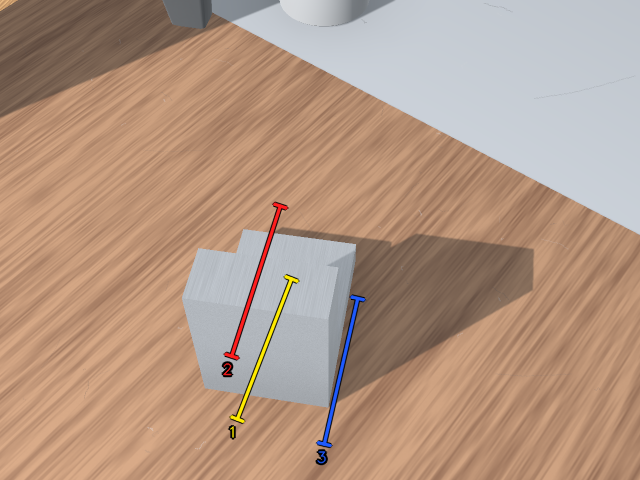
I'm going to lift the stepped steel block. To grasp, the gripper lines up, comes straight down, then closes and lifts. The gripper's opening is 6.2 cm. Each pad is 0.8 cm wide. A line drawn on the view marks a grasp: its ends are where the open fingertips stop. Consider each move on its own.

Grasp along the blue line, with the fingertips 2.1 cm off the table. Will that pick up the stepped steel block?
Yes.

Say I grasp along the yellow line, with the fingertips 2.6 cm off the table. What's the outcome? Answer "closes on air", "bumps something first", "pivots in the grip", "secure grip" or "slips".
secure grip

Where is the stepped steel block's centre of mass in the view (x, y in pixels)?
(274, 318)
